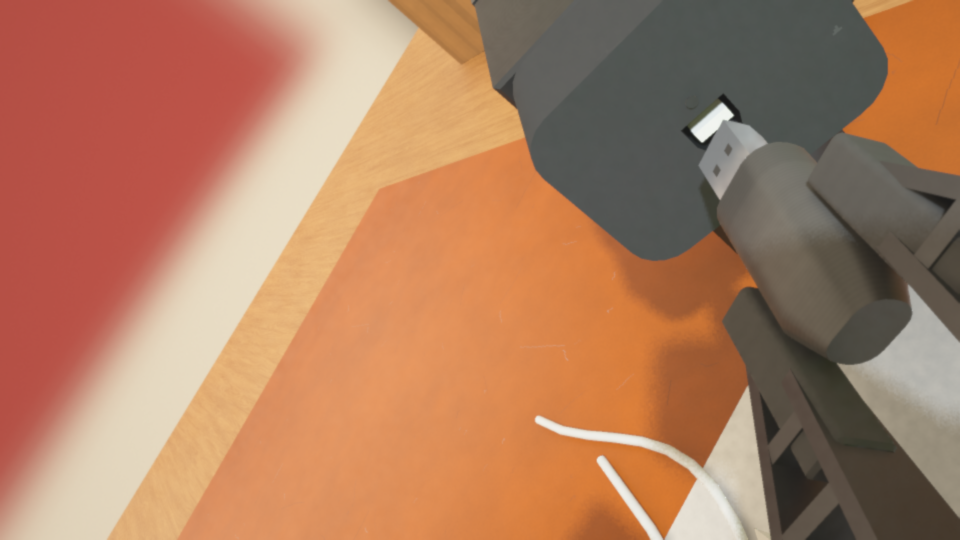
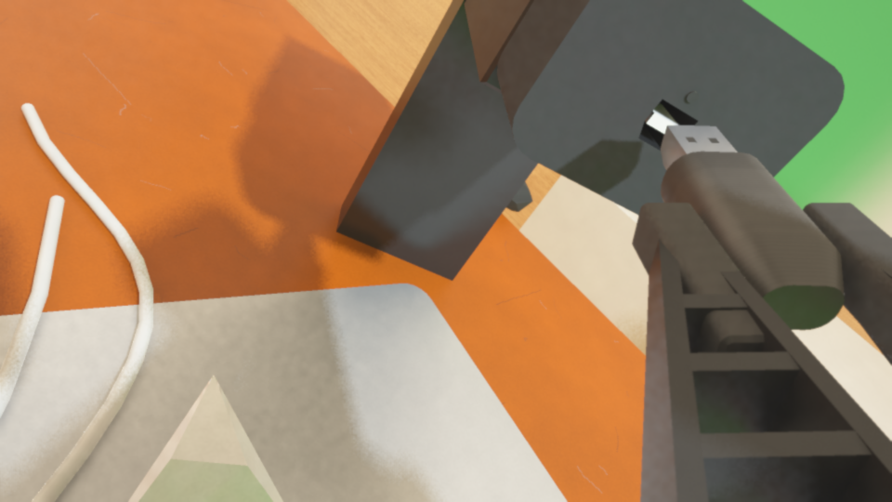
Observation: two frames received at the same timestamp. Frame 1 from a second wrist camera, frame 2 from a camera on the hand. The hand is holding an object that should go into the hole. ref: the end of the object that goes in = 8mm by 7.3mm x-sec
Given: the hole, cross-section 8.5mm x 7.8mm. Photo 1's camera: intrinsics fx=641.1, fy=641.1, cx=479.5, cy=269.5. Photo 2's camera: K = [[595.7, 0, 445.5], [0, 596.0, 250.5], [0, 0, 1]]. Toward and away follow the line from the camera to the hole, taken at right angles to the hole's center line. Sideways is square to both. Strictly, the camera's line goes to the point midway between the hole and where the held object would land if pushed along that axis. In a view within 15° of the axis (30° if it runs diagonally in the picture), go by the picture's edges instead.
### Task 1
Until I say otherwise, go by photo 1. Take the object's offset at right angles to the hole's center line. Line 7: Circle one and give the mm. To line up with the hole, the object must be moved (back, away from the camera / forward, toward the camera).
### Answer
Back, away from the camera, 0.9 mm
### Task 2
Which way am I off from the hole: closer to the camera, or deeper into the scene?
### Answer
Closer to the camera.
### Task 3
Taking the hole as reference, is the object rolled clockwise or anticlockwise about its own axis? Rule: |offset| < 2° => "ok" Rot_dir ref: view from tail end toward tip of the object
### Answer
anticlockwise
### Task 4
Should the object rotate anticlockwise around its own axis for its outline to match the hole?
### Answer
no
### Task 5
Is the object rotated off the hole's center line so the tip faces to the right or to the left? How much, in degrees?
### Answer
right, 2°
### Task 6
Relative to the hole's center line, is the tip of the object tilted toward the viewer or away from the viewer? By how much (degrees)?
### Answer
toward, 1°
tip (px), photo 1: (731, 147)
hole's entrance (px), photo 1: (715, 126)
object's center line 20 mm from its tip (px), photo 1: (784, 220)
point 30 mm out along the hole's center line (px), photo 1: (799, 223)
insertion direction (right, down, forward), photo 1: [-0.06, -0.59, 0.80]
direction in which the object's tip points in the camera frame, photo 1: [-0.04, -0.62, 0.78]
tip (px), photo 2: (684, 145)
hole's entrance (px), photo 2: (665, 128)
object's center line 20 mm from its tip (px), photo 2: (729, 208)
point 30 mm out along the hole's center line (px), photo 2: (735, 220)
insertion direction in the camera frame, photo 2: [-0.03, -0.60, 0.80]
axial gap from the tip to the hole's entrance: 8.6 mm
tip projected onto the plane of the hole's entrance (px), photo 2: (668, 123)
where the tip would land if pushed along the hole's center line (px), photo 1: (711, 124)
